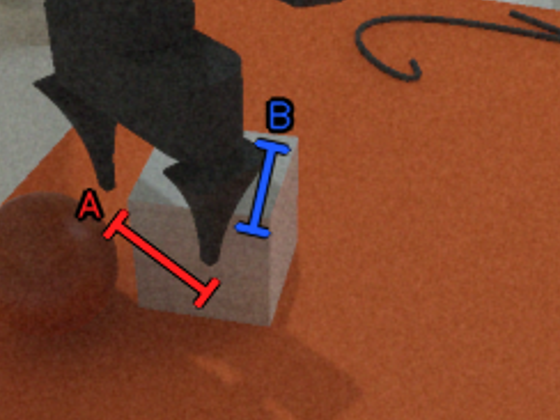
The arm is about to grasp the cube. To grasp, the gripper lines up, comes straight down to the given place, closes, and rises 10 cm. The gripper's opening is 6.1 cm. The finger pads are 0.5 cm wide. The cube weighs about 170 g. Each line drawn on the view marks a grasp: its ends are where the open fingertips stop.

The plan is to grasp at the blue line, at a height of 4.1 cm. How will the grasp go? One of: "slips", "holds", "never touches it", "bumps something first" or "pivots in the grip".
bumps something first
